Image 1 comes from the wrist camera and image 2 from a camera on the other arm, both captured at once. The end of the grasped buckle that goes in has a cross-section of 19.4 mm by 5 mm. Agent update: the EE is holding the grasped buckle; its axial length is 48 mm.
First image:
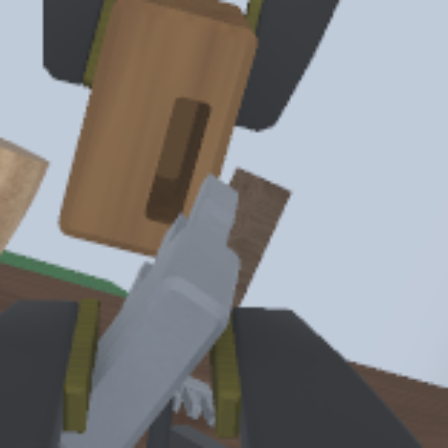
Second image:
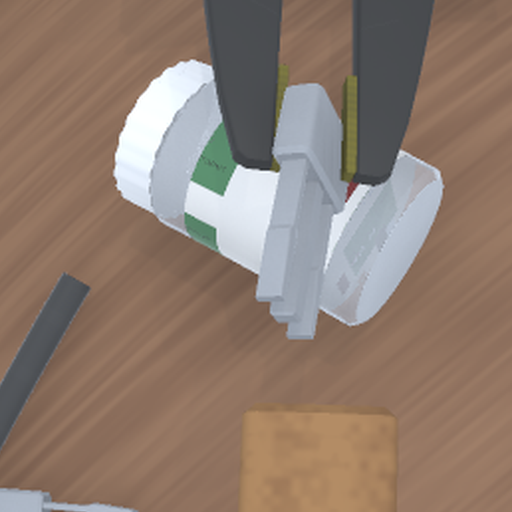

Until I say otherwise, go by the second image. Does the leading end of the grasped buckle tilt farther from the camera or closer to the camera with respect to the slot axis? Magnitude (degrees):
closer, 3°
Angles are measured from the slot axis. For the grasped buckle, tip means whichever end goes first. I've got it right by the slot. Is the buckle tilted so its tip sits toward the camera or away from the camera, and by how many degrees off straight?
Tip toward the camera, 3°
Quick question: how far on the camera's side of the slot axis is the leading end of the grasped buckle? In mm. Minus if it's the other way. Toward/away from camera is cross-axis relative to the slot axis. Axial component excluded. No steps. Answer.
-4
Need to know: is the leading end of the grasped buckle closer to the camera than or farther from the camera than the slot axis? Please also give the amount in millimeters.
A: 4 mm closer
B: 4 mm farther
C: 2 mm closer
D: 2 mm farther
B
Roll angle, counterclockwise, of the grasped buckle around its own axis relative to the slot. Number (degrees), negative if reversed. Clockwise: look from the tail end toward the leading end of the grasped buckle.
-19
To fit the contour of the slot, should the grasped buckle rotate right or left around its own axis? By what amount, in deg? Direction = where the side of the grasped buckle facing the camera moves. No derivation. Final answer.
right, 19°
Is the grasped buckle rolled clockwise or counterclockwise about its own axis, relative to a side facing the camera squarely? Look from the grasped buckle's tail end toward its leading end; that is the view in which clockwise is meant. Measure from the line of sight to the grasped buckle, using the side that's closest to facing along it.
clockwise
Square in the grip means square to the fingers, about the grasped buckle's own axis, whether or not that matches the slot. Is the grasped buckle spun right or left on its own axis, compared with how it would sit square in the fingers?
left
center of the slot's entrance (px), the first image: [177, 162]
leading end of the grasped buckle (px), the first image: [188, 233]
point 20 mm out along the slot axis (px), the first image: [178, 195]
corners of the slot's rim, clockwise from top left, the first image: [176, 95], [212, 104], [178, 227], [143, 218]
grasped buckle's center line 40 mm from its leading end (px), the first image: [146, 352]
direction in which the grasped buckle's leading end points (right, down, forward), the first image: [0.13, -0.36, 0.93]
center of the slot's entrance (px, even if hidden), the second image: [294, 437]
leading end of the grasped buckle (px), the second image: [285, 319]
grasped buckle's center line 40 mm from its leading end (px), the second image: [316, 145]
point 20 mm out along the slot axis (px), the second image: [298, 327]
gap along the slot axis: 23 mm
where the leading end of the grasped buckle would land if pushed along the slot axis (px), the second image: [280, 443]
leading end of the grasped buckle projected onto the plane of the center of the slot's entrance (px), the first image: [186, 190]
